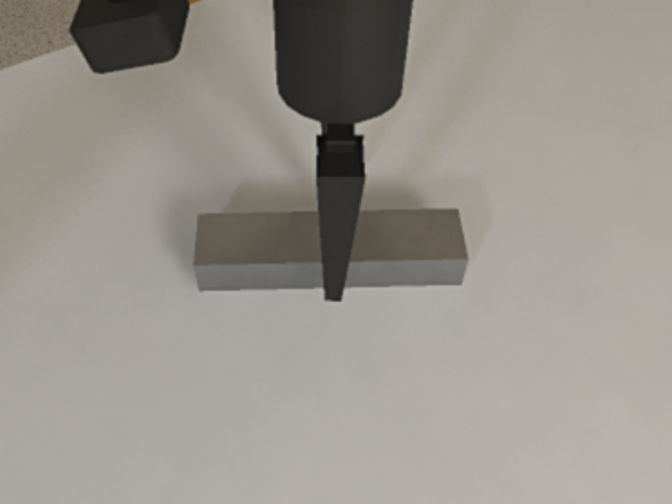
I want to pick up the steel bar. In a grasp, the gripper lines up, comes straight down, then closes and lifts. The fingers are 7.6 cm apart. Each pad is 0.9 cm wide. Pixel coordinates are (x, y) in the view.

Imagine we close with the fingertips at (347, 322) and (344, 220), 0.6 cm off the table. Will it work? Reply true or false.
true
